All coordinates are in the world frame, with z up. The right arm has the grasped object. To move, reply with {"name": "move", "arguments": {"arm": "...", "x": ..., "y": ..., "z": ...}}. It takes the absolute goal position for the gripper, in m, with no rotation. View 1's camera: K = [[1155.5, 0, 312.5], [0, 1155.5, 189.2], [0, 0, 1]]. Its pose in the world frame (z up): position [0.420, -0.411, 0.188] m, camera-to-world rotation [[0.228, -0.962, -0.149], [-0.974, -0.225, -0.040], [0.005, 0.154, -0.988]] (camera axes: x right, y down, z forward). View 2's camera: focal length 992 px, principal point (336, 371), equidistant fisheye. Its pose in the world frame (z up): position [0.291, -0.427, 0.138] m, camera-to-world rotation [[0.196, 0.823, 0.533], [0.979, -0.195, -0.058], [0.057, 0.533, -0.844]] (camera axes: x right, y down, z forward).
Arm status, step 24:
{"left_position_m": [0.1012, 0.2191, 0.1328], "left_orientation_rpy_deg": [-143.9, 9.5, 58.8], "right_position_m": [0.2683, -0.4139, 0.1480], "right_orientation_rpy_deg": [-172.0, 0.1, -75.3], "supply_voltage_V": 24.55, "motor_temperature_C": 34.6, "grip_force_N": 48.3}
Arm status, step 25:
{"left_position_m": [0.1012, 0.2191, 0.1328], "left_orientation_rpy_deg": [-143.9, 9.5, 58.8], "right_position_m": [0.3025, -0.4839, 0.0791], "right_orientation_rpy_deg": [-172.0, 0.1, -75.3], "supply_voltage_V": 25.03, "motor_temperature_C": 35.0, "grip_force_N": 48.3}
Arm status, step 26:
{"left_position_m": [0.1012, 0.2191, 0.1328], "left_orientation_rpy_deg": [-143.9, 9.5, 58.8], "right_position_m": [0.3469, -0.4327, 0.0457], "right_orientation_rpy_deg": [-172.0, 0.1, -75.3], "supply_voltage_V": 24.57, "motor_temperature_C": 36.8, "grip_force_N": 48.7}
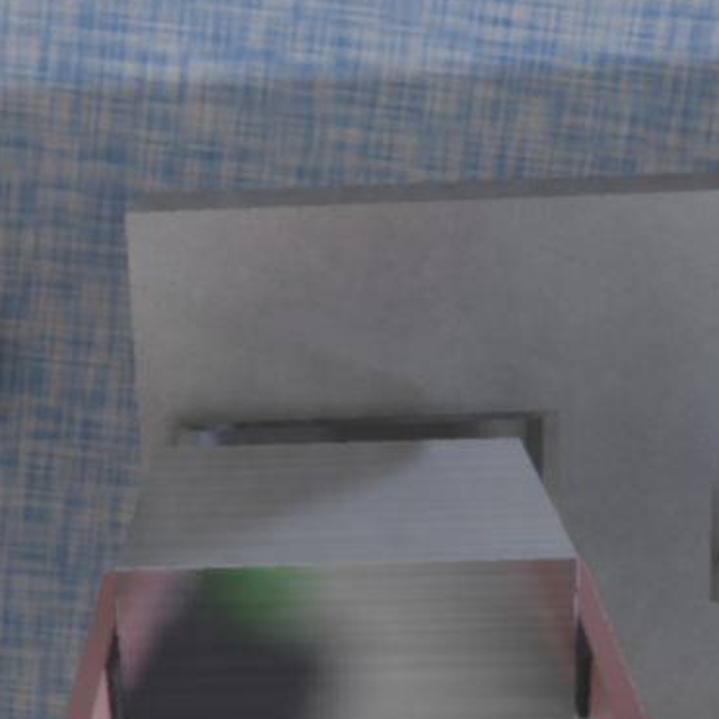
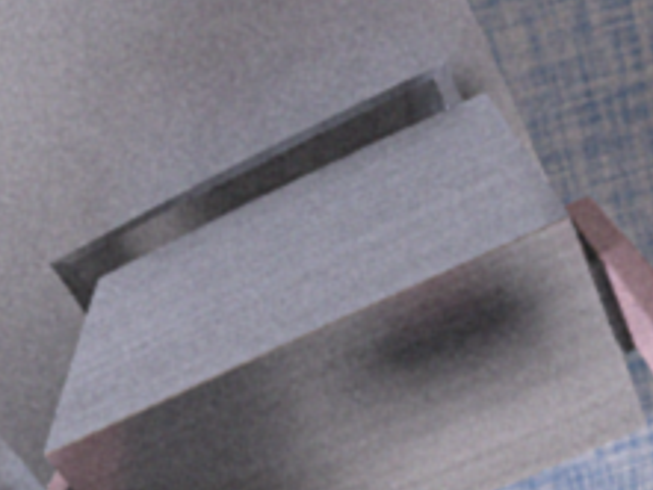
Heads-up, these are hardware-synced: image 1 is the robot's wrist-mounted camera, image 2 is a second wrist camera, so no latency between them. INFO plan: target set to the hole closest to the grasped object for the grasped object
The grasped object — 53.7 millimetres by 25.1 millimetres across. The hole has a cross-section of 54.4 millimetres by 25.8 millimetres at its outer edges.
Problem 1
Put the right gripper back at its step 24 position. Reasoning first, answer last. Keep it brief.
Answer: Now at [0.3469, -0.4327, 0.0457]
Move by [-0.0786, 0.0188, 0.1023]
x: 0.3469 - 0.0786 = 0.2683
y: -0.4327 + 0.0188 = -0.4139
z: 0.0457 + 0.1023 = 0.1480
So: {"name": "move", "arguments": {"arm": "right", "x": 0.2683, "y": -0.4139, "z": 0.1480}}
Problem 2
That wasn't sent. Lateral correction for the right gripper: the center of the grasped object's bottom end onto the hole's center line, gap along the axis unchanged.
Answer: {"name": "move", "arguments": {"arm": "right", "x": 0.3473, "y": -0.4377, "z": 0.0457}}
